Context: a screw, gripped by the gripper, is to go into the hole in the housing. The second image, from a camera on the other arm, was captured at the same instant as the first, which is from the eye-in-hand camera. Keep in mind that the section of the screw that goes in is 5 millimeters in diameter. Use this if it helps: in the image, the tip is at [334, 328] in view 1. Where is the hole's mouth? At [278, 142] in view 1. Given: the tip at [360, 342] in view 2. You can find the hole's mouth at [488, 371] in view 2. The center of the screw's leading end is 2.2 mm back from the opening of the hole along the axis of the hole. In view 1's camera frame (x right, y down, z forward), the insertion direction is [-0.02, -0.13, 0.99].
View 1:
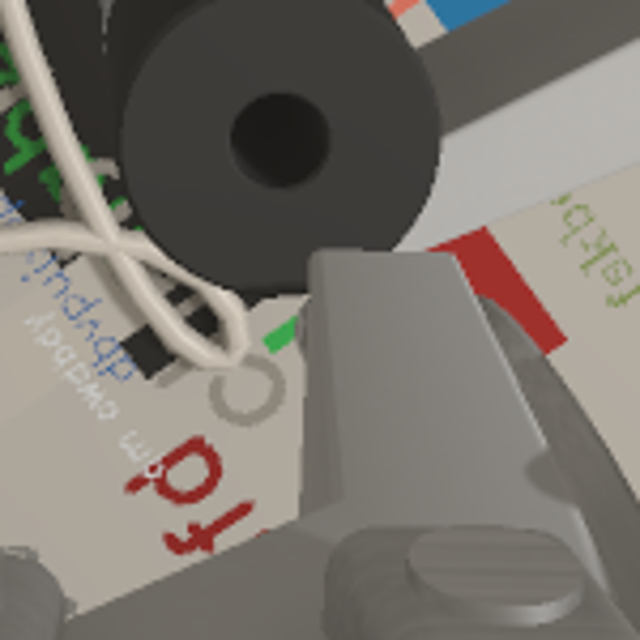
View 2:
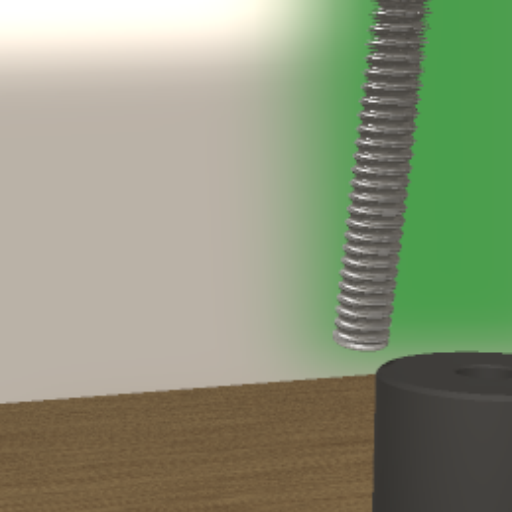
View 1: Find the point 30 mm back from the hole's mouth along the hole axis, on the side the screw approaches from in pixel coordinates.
[343, 331]
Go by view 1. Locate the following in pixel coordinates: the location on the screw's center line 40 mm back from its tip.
[580, 541]
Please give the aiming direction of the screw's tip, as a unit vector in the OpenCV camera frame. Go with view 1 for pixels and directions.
[-0.15, 0.02, 0.99]
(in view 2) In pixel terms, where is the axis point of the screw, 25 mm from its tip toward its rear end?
[397, 40]
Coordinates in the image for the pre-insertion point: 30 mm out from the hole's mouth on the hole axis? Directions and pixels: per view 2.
[505, 1]
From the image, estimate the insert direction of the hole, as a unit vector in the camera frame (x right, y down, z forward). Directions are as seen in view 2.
[0.00, 0.98, 0.19]
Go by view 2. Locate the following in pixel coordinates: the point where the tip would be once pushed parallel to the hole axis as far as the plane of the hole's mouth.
[359, 366]
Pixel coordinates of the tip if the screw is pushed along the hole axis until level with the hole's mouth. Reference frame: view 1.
[330, 315]
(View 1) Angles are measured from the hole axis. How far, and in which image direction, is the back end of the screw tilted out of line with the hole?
10° to the right
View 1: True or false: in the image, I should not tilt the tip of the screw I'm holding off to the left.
True
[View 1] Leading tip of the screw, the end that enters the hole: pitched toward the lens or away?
Away
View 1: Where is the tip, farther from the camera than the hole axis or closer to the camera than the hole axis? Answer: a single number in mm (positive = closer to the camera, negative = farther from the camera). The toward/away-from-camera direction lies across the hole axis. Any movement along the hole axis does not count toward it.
-10.8
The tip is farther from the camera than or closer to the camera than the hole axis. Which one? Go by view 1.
farther
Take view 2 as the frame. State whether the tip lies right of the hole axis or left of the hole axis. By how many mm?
left, 10.9 mm
